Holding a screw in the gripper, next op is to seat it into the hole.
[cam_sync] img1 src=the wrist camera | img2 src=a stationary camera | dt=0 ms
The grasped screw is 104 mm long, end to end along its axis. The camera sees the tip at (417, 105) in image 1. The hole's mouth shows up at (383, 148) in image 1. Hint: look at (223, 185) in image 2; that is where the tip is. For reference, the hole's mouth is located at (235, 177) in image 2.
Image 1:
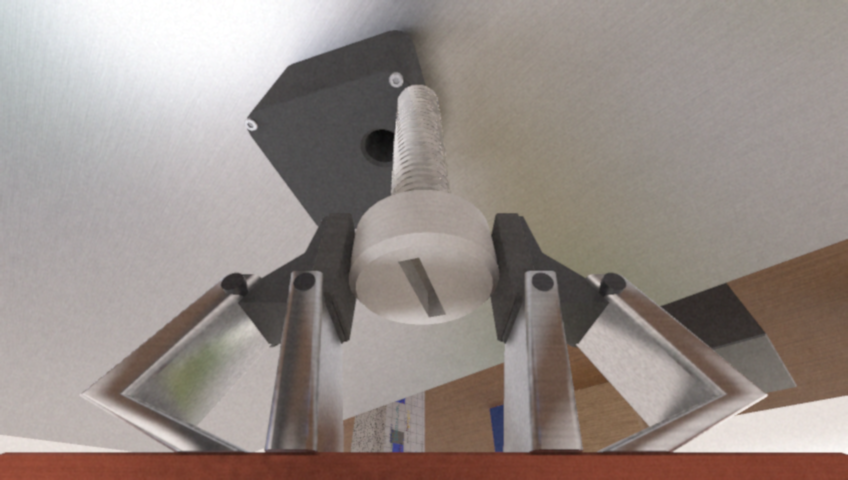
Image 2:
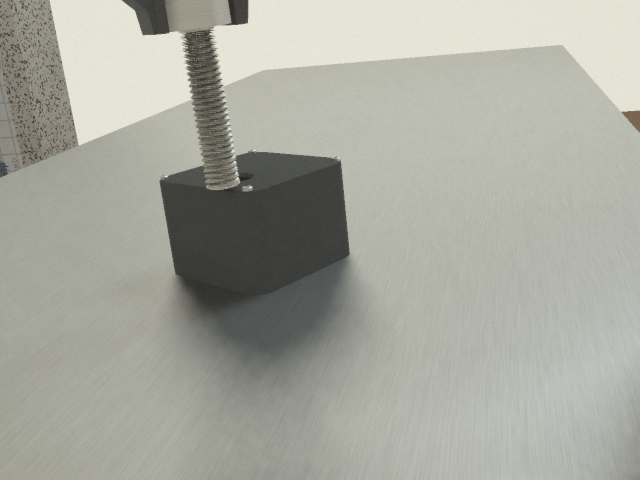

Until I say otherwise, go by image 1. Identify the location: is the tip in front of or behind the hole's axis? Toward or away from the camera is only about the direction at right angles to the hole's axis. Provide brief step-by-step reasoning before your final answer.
Image 1: tip at (417, 105), hole at (383, 148)
Image 2: tip at (223, 185), hole at (235, 177)
Let g be the gap along the axis, d the offset away from image 1's camera, and s the offset to the right in image 1
s ≈ 15.0 mm
In image 1 it looks -22.7 mm out along the axis: 0.53 g + 0.84 d - 0.07 s = -22.7
In image 2 it looks -3.5 mm out along the axis: 0.98 g + 0.21 d - 0.06 s = -3.5
Solving: g = 3.3 mm, d = -27.9 mm
Final answer: In front
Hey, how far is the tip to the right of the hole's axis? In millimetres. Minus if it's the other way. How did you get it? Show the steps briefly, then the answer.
Tip at (417, 105), hole at (383, 148)
Gap along the axis ≈ 3.1 mm
Pushed straight in, it lands at (418, 102)
Its miss has a component of 29.7 px to the right
Scale that way ≈ 1.99 px/mm
Offset = 29.7 / 1.99 = 14.9 mm
Final answer: 14.9
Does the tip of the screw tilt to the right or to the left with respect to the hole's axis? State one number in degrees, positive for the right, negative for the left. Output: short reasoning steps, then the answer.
Tip at (417, 105)
50 mm back along its center line: (420, 165)
If it were straight, that would be at (416, 165)
The difference has a component of 3.8 px to the right
At about 2.73 px/mm, that's 3.8 / 2.73 = 1.4 mm
Its tail end leans asin(1.4 / 50) = 2° that way, so its tip points to the left
Final answer: -2
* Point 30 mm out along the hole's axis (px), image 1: (377, 182)
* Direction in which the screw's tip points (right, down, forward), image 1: [-0.03, -0.72, 0.69]
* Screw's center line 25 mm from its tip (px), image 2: (216, 142)
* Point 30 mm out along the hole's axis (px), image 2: (228, 129)
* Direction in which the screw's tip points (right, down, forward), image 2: [0.13, 0.94, 0.32]
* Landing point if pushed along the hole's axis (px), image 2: (224, 190)
